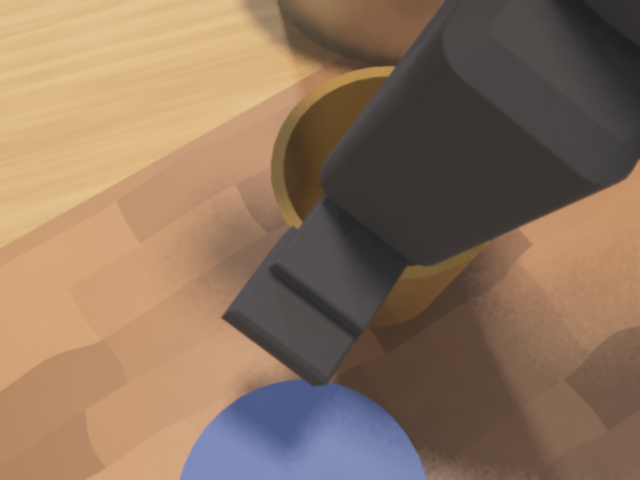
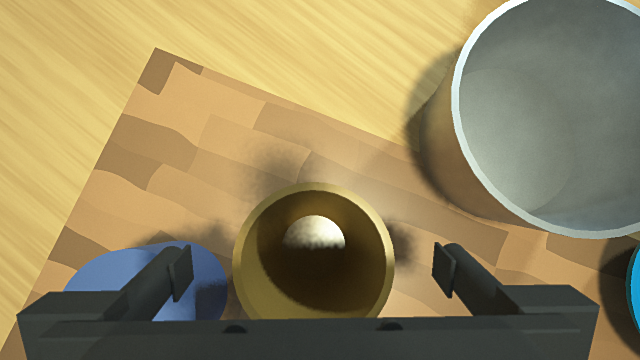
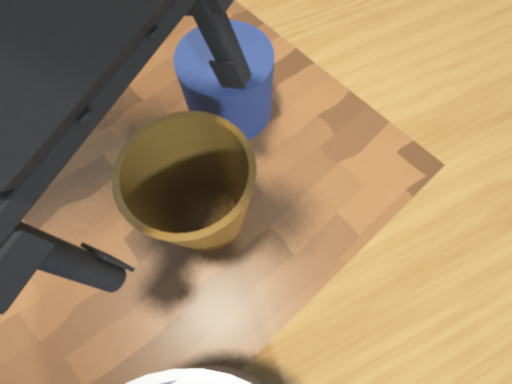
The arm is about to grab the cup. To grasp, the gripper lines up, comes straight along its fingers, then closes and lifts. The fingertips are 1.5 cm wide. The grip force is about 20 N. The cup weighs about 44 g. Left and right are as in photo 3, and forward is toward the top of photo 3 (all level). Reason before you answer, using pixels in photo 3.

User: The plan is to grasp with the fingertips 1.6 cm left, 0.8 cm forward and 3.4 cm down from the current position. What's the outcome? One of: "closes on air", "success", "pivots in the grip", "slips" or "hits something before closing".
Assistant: Open fingertips: (122, 257) and (211, 116)
Their height above the table: 4.4 cm
Way in: a finger hits the cylinder at (201, 94).
Answer: hits something before closing
